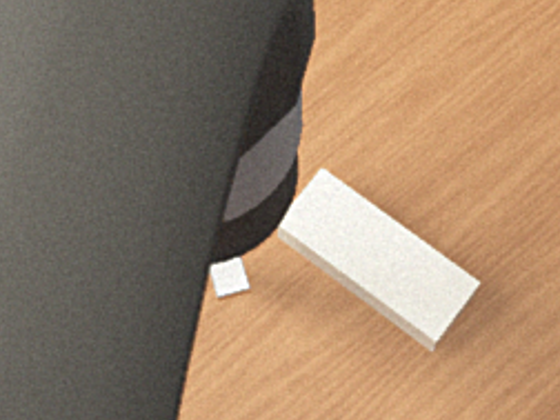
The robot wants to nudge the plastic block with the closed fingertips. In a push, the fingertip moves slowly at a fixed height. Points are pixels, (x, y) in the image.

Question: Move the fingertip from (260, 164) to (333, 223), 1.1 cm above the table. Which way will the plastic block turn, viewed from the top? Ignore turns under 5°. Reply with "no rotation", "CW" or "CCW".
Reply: no rotation
